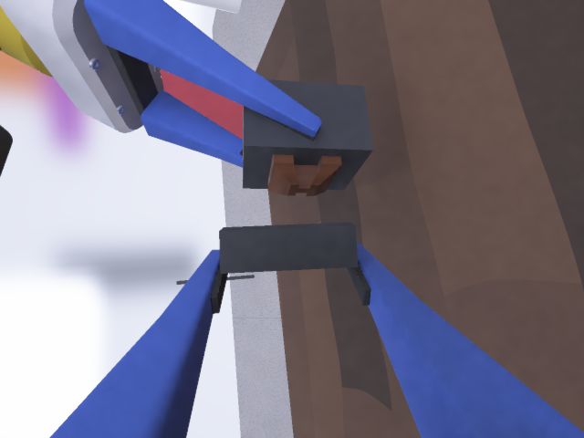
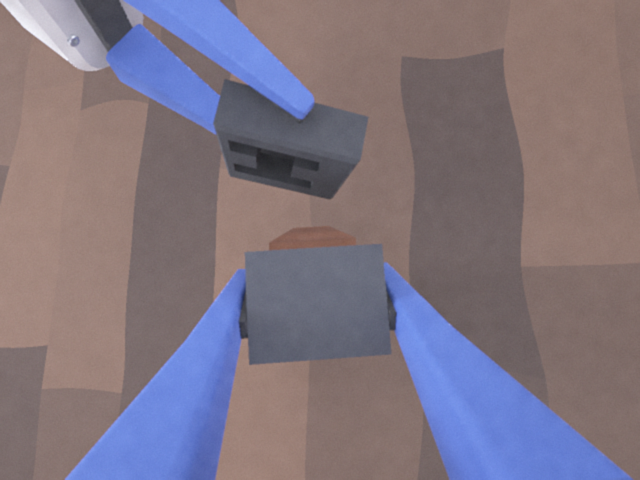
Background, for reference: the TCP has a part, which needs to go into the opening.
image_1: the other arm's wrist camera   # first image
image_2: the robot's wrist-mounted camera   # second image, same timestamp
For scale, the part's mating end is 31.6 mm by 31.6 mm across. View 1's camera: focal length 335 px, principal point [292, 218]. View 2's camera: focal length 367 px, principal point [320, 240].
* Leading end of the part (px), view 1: [302, 190]
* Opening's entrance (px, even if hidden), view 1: [281, 226]
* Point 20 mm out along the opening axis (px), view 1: [279, 180]
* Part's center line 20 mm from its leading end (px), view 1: [300, 154]
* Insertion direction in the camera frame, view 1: [0.04, 1.00, -0.06]
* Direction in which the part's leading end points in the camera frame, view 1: [0.05, 0.95, -0.32]
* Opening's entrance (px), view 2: [274, 167]
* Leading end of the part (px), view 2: [310, 229]
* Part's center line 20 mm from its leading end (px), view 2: [313, 278]
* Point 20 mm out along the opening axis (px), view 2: [262, 217]
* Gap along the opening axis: 18.2 mm
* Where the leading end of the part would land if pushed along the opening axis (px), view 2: [319, 187]
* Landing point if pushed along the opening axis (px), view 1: [304, 227]
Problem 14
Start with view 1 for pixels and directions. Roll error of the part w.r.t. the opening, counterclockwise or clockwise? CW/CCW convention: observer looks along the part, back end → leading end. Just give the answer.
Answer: Counterclockwise
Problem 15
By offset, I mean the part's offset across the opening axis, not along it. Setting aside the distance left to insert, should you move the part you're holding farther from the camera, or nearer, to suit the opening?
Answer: Nearer
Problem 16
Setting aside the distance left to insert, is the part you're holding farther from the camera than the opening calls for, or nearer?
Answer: Farther
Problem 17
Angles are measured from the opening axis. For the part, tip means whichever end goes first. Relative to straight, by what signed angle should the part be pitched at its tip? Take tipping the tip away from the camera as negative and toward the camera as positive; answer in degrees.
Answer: -15°
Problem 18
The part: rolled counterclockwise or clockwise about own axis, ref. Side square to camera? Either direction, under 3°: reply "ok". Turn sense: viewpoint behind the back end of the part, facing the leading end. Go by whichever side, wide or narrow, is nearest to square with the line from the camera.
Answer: Counterclockwise
